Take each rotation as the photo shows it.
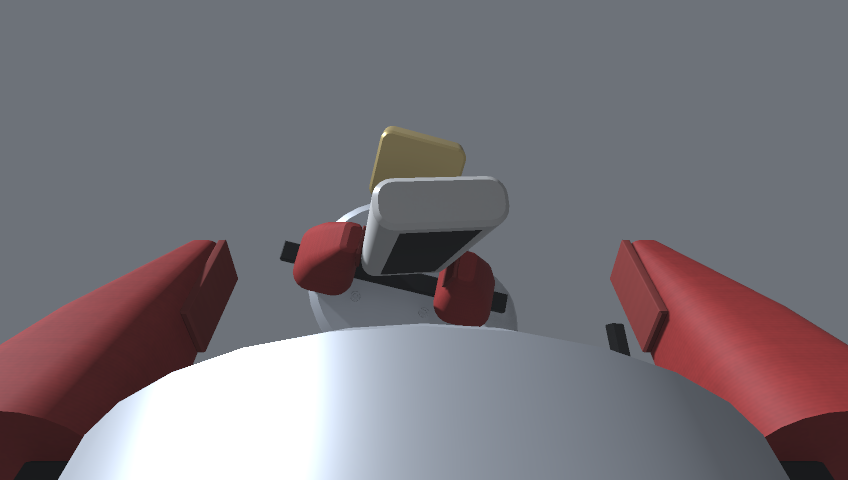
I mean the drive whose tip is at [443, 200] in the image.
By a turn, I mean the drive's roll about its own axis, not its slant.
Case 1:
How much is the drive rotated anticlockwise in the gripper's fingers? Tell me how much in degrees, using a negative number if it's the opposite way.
17
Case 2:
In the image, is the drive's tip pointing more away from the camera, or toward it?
Toward
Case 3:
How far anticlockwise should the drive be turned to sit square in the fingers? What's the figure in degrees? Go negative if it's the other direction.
-17
